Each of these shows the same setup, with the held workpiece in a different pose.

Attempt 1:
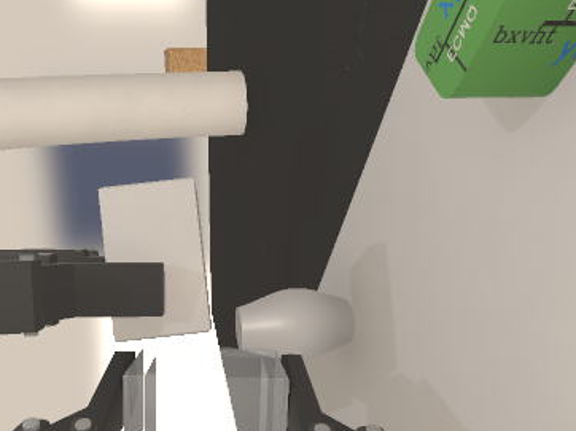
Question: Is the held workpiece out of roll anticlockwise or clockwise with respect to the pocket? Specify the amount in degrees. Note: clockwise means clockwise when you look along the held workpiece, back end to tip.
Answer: 0°

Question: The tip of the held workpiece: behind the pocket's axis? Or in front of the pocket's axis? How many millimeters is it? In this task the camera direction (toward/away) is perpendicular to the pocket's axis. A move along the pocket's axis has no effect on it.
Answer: behind, 15.4 mm

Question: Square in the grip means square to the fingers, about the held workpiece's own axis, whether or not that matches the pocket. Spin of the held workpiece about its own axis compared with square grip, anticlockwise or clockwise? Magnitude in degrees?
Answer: anticlockwise, 1°

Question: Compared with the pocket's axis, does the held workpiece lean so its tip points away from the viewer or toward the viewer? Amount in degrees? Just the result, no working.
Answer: toward, 11°

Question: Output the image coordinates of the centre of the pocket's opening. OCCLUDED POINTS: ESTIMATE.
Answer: (208, 360)

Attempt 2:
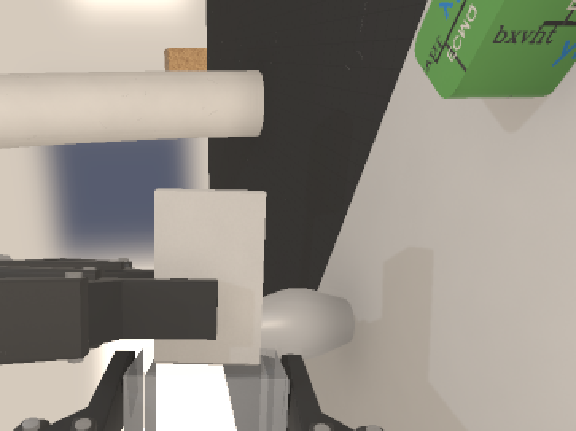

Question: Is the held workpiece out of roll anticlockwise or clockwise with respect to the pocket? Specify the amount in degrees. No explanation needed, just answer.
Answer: 0°

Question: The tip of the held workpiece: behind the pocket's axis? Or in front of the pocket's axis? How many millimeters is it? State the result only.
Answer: 0.0 mm

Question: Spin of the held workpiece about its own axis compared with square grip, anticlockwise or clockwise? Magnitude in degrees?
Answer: 0°

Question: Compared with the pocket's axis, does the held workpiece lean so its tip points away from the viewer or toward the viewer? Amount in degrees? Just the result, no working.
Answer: 0°

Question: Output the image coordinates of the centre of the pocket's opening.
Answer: (208, 360)

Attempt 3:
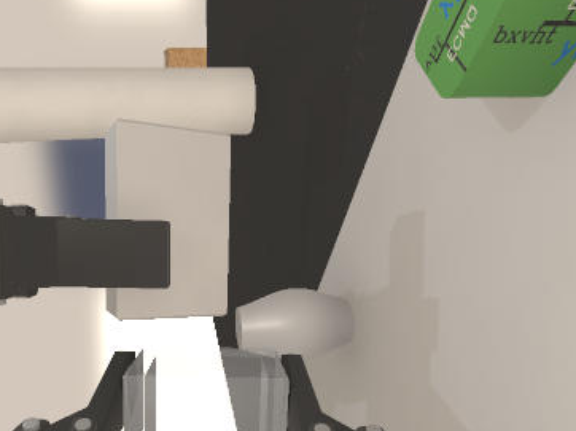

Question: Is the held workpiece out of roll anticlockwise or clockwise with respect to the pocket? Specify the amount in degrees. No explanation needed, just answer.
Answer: anticlockwise, 24°

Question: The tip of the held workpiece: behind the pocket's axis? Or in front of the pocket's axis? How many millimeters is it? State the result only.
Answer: in front, 9.1 mm

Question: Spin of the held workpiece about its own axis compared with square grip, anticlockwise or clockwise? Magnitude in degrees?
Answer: anticlockwise, 24°

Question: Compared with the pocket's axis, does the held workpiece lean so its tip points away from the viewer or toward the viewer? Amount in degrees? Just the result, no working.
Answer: toward, 2°

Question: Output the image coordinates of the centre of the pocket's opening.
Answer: (208, 360)

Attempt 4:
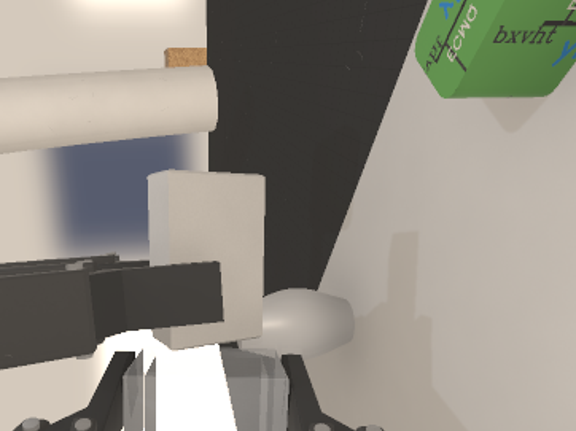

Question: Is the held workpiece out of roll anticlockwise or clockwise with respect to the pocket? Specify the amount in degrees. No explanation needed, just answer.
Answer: anticlockwise, 29°

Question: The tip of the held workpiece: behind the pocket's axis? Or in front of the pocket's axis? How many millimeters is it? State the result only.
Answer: behind, 4.1 mm

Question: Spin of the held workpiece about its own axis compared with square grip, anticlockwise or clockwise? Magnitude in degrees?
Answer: anticlockwise, 22°

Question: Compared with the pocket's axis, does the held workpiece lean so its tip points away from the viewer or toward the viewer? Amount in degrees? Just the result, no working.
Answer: away, 2°

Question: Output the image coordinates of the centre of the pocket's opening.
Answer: (208, 360)

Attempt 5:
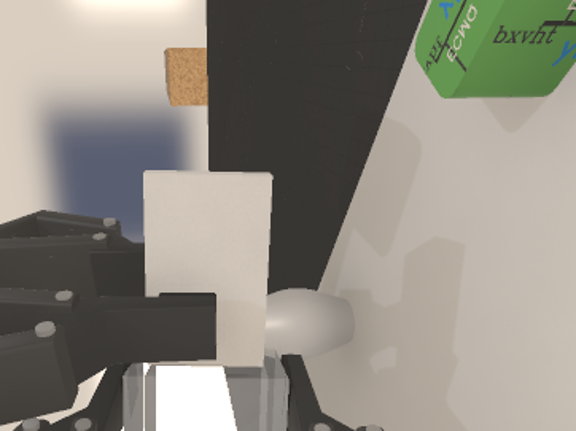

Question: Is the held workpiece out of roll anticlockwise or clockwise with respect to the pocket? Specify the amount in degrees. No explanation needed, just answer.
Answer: 0°

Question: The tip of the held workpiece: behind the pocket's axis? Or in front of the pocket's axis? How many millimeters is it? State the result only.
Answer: in front, 13.7 mm

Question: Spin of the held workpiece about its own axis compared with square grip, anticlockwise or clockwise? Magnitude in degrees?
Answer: 0°

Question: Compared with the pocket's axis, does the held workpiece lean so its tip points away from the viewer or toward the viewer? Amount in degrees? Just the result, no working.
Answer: away, 6°

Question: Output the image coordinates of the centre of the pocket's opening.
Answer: (208, 360)

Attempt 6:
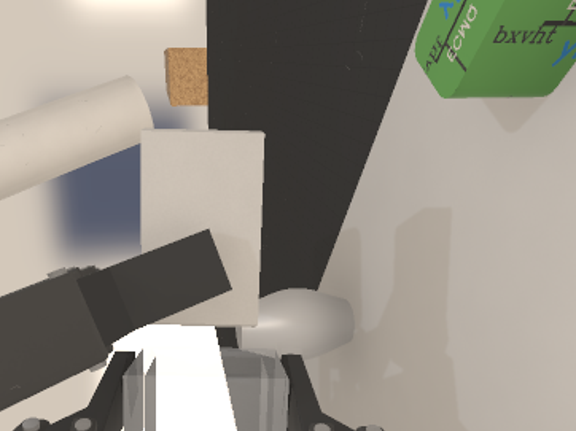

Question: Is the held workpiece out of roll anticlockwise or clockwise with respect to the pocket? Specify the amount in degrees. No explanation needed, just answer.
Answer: 0°

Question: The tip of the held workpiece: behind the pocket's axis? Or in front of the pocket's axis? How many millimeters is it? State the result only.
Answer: in front, 11.8 mm

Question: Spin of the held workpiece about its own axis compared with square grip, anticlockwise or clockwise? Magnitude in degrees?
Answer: clockwise, 10°

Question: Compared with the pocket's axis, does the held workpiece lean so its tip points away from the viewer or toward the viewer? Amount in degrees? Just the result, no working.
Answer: 0°

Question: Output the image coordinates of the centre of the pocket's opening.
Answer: (208, 360)
